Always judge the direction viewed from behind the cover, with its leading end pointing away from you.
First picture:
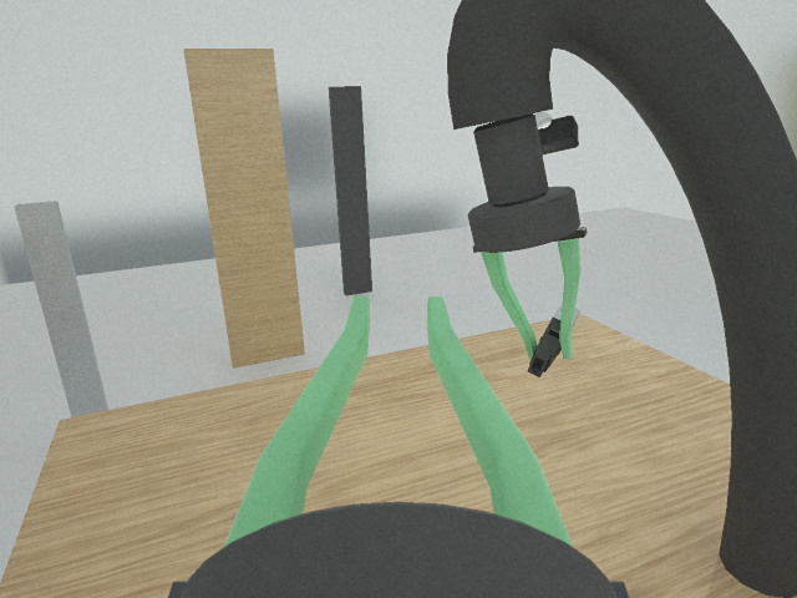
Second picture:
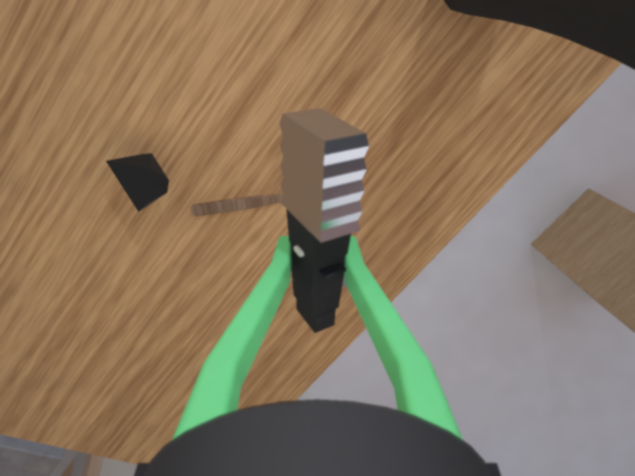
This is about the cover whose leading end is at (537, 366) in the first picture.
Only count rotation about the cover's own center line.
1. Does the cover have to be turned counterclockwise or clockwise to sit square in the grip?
Clockwise
